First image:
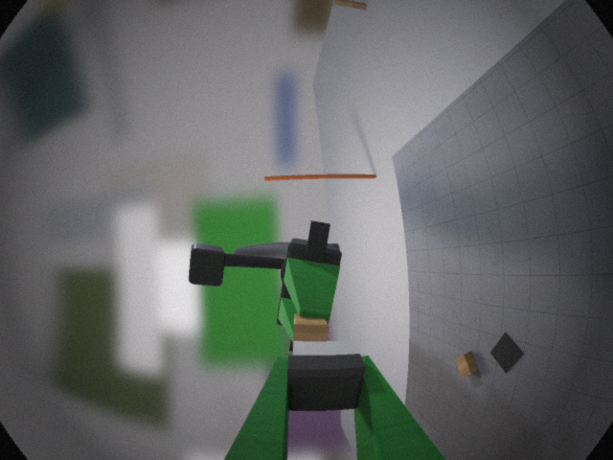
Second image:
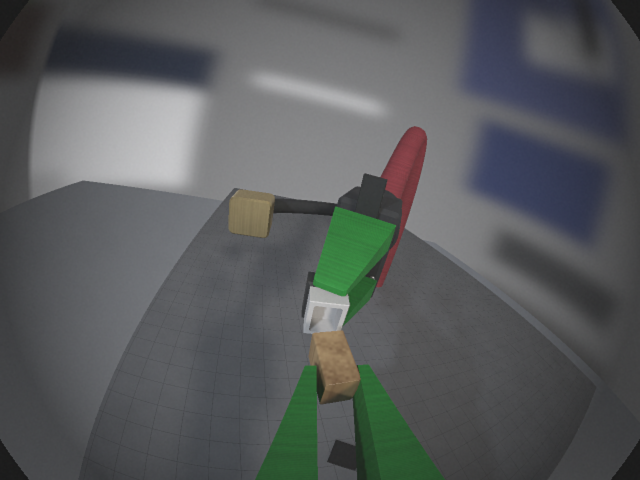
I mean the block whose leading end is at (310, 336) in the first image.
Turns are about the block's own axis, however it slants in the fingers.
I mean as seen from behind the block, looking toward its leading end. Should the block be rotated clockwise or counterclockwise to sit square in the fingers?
counterclockwise
